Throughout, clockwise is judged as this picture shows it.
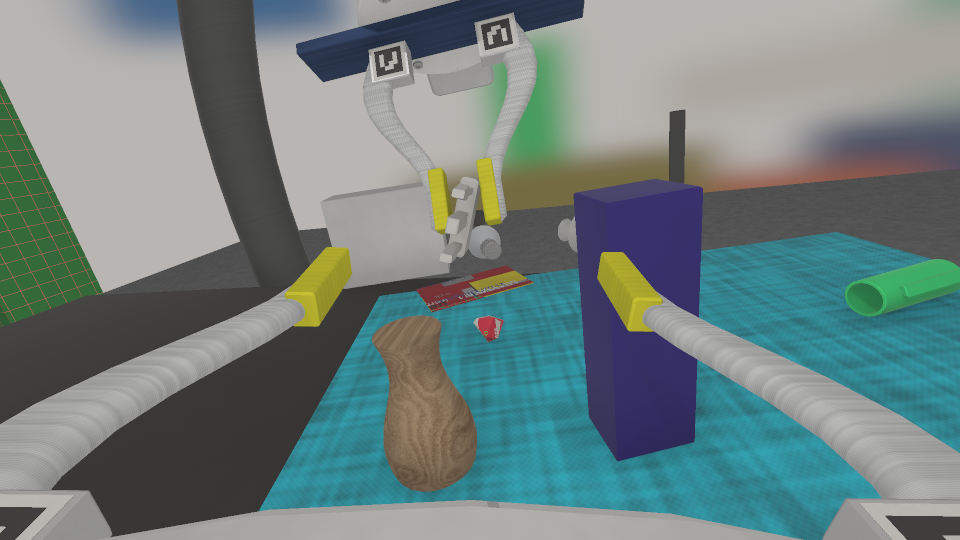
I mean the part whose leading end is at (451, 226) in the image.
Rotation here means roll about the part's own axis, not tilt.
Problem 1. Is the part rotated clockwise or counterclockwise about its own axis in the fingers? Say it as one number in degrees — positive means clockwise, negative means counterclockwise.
23
